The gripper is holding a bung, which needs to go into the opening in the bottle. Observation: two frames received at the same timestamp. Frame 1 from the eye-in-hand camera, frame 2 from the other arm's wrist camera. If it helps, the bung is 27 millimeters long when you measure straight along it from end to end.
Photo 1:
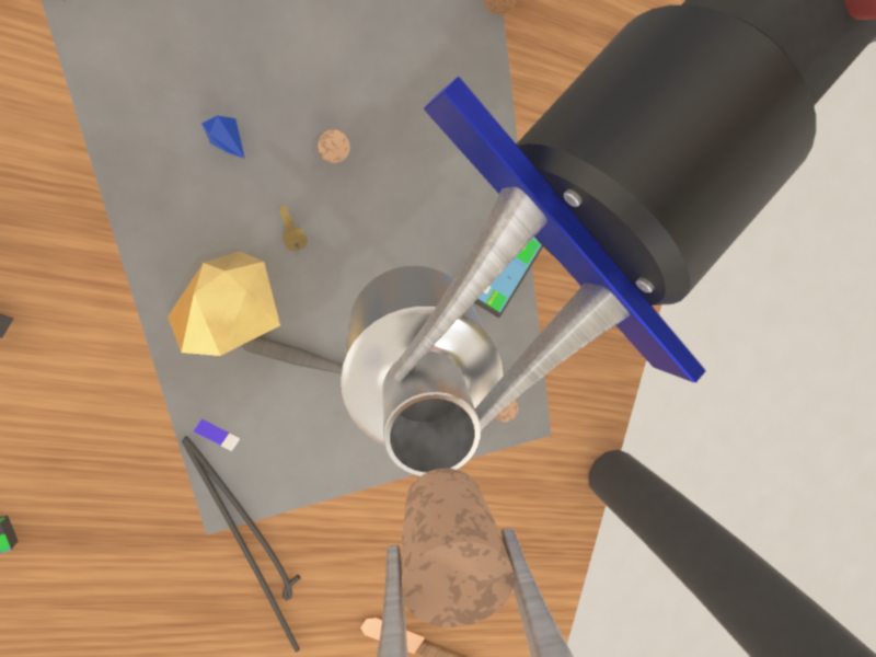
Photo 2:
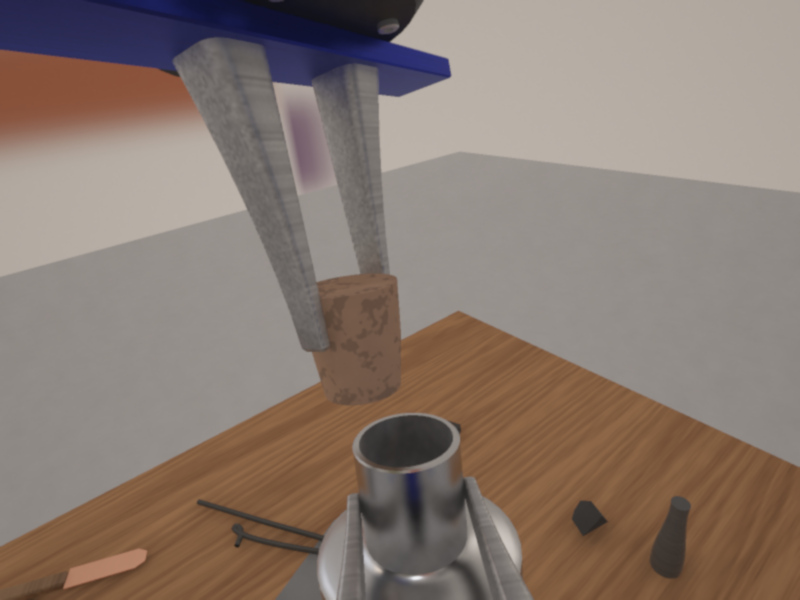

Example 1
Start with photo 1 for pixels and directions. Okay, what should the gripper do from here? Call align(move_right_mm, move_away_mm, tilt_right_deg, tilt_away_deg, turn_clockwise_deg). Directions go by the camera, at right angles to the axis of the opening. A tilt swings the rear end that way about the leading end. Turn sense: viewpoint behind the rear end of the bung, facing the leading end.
align(0.2, -11.1, 0, -1, 0)
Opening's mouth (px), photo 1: [432, 436]
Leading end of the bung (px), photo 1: [443, 499]
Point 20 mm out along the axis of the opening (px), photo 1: [441, 483]
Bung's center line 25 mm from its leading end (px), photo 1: [457, 579]
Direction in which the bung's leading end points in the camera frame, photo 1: [-0.10, -0.37, 0.93]
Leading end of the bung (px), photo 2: [363, 387]
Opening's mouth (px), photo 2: [405, 438]
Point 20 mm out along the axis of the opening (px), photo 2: [397, 363]
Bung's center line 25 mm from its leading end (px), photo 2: [348, 291]
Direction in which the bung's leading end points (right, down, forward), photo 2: [0.12, 0.96, 0.24]
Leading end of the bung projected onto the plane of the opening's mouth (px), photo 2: [368, 430]
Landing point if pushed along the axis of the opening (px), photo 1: [438, 470]
